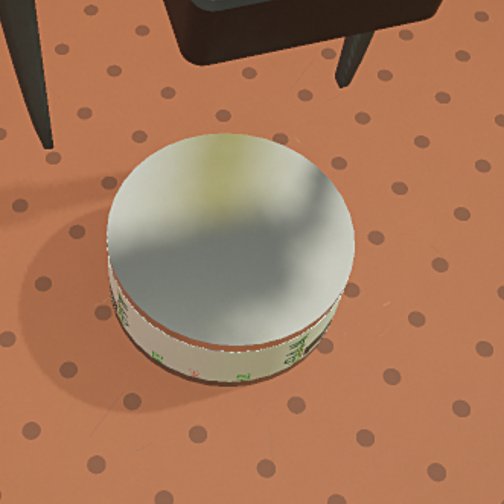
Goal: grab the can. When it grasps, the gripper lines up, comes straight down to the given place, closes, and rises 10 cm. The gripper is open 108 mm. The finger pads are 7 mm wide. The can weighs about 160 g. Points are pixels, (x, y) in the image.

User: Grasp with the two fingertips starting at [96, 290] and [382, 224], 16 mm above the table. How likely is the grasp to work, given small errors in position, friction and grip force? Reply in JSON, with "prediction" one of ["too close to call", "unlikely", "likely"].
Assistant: {"prediction": "likely"}
